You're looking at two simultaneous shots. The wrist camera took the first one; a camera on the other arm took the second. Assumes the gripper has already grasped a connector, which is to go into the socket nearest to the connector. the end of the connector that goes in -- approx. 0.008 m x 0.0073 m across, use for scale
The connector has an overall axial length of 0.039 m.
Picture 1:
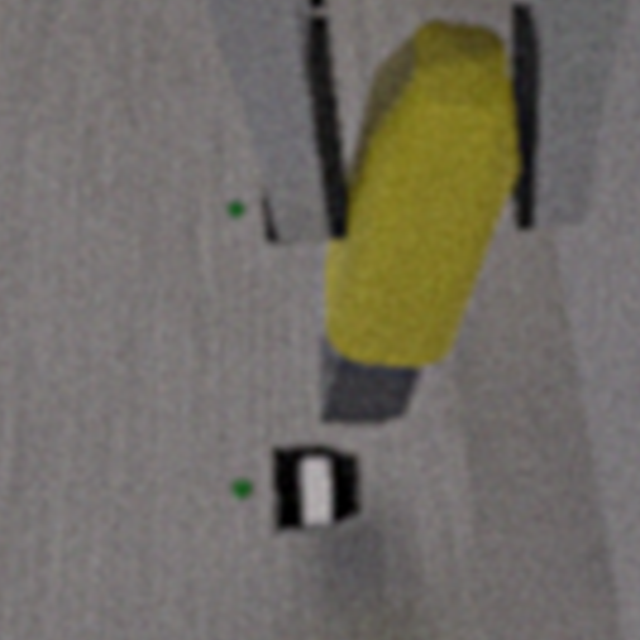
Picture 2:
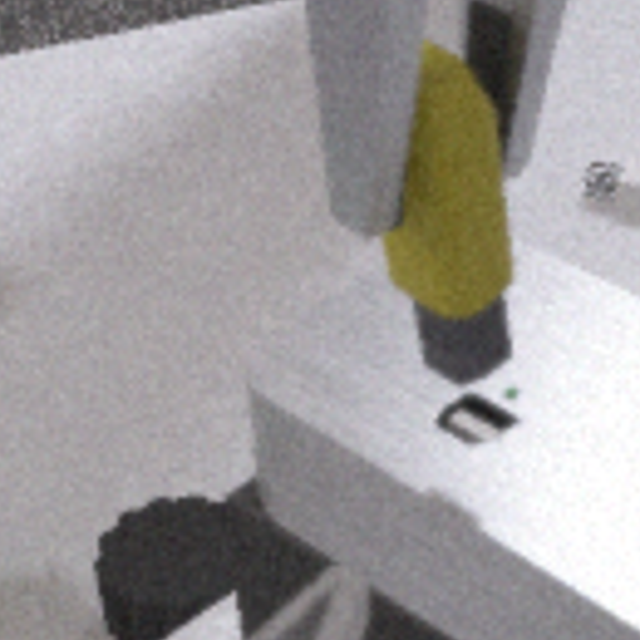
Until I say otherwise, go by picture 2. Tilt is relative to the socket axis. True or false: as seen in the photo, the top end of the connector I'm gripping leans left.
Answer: True
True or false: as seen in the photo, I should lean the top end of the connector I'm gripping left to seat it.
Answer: False
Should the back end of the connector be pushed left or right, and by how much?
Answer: Right, 6°
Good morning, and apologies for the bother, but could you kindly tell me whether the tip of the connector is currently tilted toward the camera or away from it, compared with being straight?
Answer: Away
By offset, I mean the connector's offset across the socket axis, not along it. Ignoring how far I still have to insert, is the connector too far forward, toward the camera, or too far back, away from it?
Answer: It's too far forward.
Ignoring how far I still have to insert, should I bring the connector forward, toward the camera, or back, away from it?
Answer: I should bring it back.
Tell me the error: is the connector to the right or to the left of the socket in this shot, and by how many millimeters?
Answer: To the left, 1 millimeter
